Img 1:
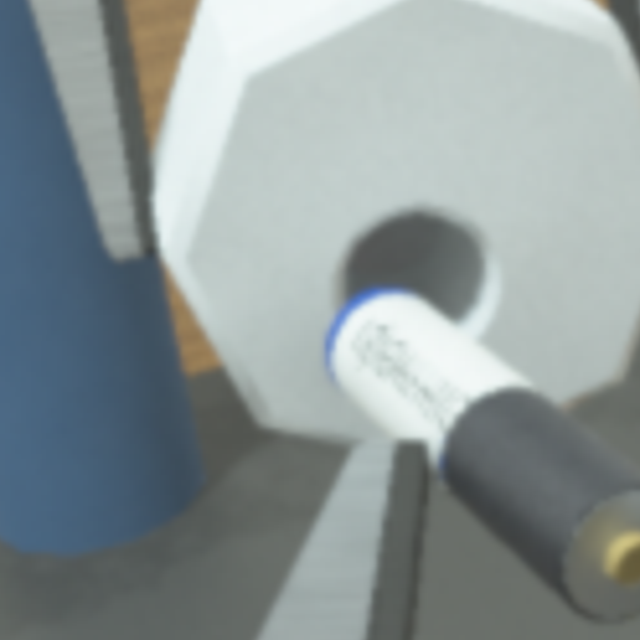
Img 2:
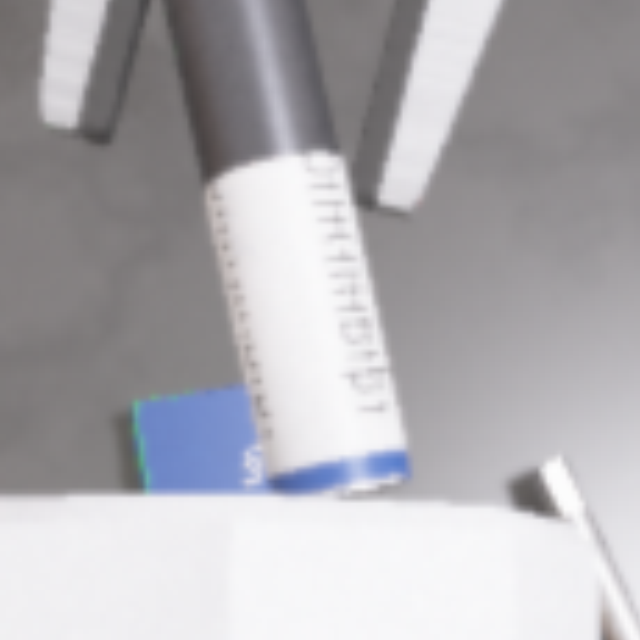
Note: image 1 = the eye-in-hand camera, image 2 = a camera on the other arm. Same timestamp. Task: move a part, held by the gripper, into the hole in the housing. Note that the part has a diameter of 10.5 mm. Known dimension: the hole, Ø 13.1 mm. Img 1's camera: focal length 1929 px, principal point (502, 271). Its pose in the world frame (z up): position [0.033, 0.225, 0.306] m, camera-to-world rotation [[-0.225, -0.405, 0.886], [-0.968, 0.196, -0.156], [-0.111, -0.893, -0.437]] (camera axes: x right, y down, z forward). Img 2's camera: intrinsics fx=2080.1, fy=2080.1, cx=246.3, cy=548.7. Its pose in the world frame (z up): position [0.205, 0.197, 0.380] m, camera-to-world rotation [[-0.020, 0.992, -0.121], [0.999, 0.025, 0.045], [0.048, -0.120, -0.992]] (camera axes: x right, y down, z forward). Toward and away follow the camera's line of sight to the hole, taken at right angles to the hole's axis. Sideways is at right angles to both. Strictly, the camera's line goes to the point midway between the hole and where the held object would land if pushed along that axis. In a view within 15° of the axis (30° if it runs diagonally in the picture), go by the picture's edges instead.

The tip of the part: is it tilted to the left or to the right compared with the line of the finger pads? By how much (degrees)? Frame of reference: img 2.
Right, 26.8°
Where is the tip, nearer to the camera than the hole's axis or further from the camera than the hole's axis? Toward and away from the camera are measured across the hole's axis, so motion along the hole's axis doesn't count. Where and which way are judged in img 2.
Further
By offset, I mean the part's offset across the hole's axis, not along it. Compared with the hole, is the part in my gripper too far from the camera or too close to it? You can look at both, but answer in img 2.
It's too far from the camera.
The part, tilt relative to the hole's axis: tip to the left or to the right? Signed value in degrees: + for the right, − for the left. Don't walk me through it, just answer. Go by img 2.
13.6
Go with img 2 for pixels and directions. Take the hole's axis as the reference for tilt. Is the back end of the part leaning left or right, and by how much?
Left, 13.6°
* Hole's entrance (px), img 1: (417, 286)
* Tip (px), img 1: (378, 343)
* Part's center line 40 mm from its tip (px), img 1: (598, 531)
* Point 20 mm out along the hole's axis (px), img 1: (461, 374)
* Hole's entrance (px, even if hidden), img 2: (287, 523)
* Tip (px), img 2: (343, 496)
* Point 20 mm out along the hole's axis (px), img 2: (293, 248)
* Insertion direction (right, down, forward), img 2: [-0.02, 1.00, -0.05]
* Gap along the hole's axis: 2.3 mm
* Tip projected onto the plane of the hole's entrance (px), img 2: (343, 528)
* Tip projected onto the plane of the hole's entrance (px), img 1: (374, 333)
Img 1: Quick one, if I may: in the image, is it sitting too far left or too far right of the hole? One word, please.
left
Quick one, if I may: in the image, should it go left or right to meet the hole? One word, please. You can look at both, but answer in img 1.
right
